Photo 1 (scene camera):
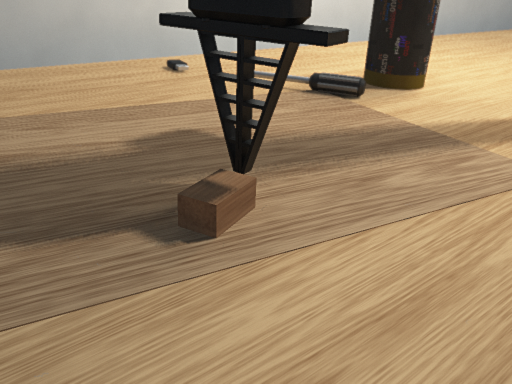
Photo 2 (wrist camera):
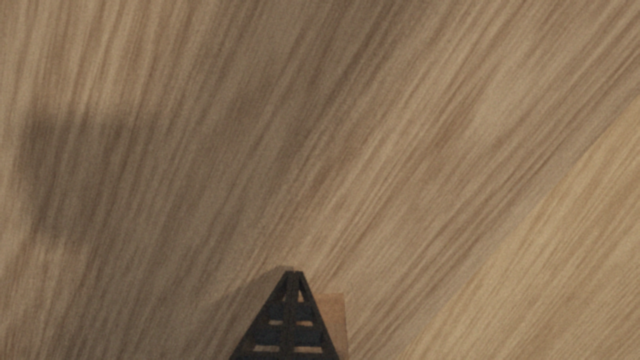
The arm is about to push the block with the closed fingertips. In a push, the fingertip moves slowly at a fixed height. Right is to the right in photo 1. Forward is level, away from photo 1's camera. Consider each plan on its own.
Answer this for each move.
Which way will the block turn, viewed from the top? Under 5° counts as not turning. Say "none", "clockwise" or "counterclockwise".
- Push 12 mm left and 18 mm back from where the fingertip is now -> counterclockwise
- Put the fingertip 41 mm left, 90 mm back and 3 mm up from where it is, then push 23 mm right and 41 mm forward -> none
